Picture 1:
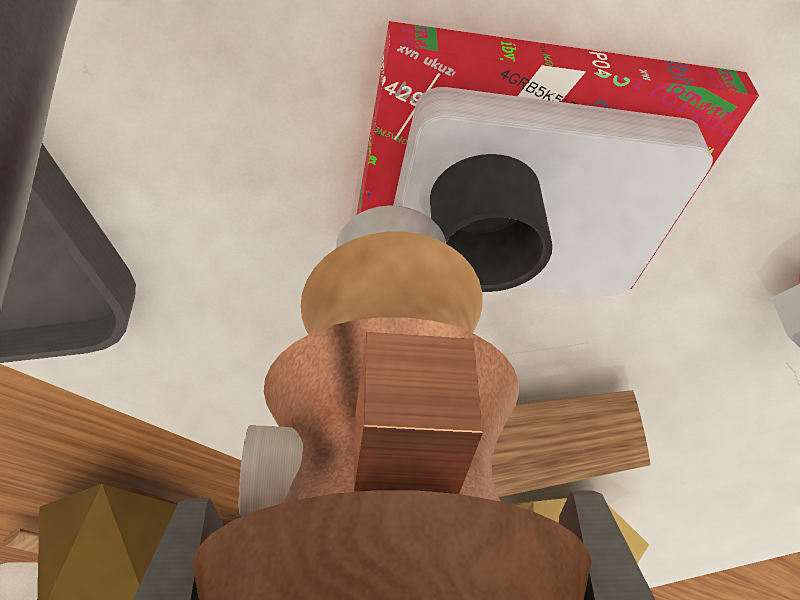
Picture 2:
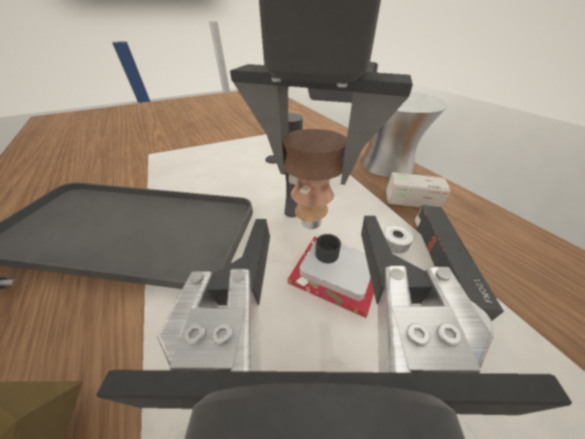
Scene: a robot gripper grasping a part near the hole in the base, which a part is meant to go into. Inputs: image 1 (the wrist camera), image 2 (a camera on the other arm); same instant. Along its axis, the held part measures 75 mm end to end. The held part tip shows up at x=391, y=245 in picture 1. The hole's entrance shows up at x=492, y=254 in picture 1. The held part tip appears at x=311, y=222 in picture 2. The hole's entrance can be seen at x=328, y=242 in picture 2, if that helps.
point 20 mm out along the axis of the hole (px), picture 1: x=505, y=342
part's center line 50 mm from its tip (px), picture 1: x=392, y=534
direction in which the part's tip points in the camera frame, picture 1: [-0.01, -0.75, 0.66]
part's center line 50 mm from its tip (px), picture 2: x=313, y=172
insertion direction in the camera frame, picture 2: [-0.01, 0.74, 0.68]
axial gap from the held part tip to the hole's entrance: 7.8 mm
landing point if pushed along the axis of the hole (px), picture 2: x=310, y=229
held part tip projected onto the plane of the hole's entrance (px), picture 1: x=390, y=212
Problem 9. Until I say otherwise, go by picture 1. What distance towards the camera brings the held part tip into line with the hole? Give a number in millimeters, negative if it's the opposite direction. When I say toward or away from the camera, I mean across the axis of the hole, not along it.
-13.4
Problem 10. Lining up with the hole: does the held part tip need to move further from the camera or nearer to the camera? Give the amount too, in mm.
further, 13.4 mm
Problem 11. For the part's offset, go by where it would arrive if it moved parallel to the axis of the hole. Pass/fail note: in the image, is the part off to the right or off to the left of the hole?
Off to the left
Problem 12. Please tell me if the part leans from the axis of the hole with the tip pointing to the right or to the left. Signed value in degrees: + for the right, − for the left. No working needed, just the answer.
0.4
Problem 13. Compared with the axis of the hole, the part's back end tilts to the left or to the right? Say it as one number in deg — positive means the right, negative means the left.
-0.4
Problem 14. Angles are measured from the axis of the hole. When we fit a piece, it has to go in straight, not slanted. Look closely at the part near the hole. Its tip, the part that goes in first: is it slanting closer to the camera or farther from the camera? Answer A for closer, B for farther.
B
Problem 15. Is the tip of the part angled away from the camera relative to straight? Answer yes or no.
yes
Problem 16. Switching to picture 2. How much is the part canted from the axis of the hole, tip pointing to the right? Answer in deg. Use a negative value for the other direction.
0.2
